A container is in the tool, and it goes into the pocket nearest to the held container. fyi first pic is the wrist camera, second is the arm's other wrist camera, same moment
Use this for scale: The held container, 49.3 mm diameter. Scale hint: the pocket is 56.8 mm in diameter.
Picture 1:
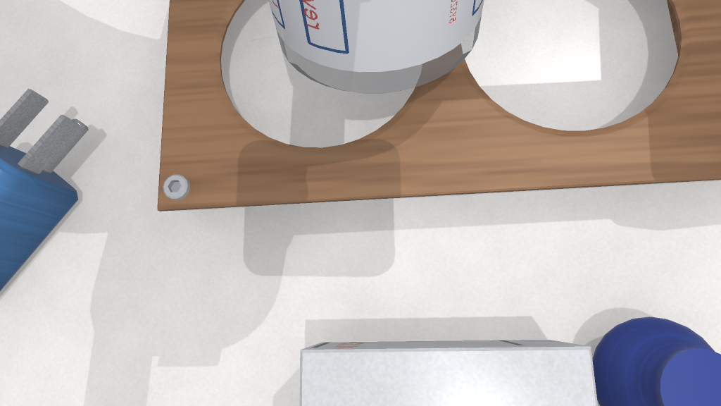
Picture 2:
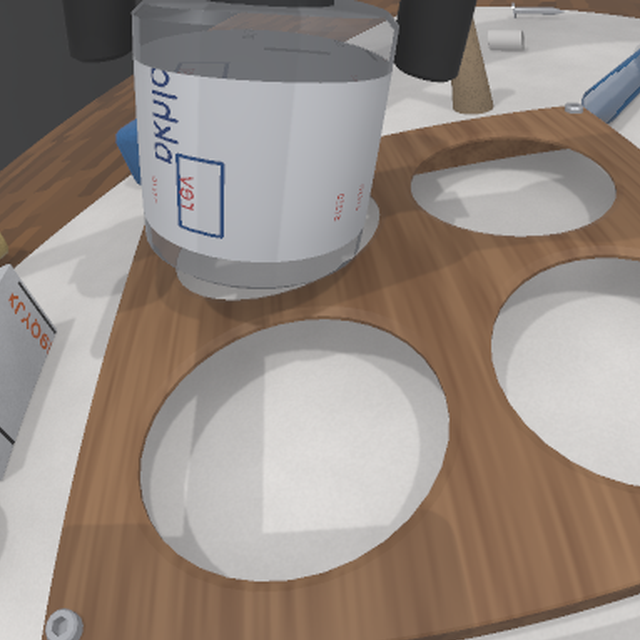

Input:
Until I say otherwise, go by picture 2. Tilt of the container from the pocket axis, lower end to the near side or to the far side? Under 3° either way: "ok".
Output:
Far side
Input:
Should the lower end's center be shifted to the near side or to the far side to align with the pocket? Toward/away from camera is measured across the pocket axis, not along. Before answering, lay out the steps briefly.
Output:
Picture 2: lower end at (253,230), pocket at (272,227)
Picture 1: lower end at (378,29), pocket at (319,47)
Let g be the gap along the axis, d the offset away from picture 2's camera, and s the offset to the right in picture 2
s ≈ -4.7 mm
In picture 2 it looks 0.8 mm out along the axis: 0.88 g + 0.48 d + 0.01 s = 0.8
In picture 1 it looks 15.3 mm across the axis (right is positive): -1.0 d + 0.09 s = 15.3
Solving: g = 9.5 mm, d = -15.7 mm
=> Far side
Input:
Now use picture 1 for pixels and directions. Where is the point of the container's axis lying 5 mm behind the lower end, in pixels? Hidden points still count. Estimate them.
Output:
(377,11)
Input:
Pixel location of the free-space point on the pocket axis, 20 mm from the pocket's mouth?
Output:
(306,1)
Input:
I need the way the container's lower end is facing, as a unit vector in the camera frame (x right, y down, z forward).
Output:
[0.07, 0.56, 0.83]
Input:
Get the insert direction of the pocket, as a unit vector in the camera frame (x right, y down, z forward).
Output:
[0.08, 0.22, 0.97]
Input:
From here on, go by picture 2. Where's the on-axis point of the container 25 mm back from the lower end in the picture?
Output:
(259,129)
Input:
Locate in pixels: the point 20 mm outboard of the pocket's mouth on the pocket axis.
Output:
(248,162)
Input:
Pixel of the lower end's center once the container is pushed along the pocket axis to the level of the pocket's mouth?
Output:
(266,263)
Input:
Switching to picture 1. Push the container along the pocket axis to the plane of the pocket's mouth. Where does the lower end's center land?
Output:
(379,50)
